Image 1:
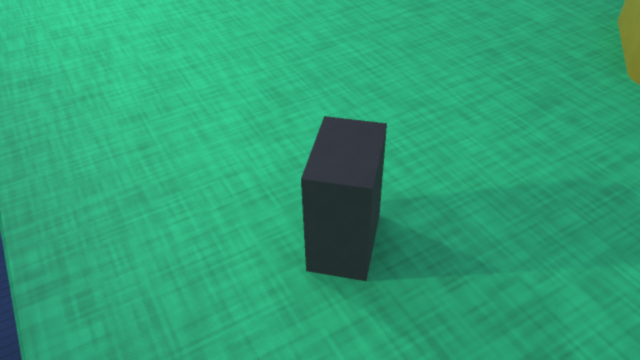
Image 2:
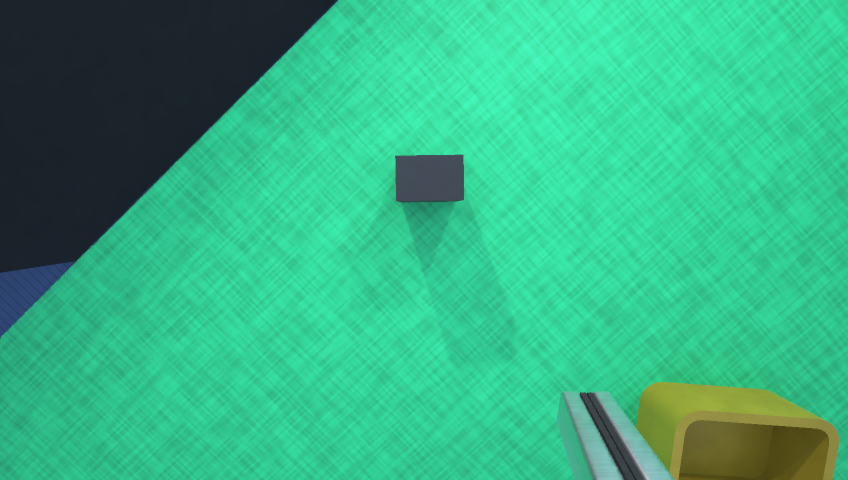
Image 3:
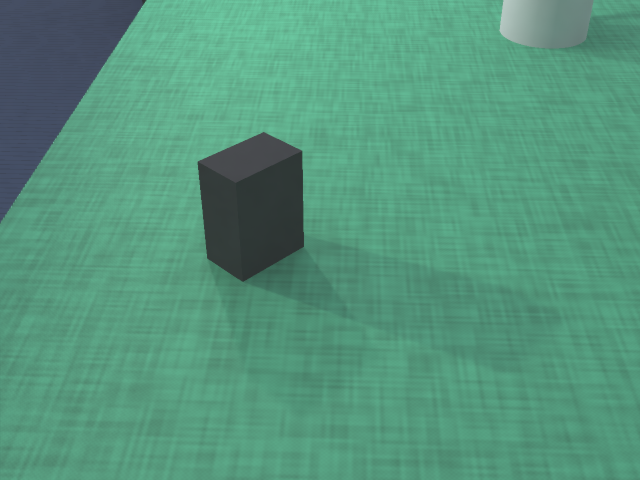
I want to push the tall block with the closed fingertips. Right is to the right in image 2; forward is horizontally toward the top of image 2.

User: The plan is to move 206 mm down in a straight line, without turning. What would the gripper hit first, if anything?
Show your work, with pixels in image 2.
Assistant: Path of the gripper's tip: [582, 408] to [470, 268]
Height above the table: 224 mm to 18 mm
Nothing is in the way.
Answer: Nothing
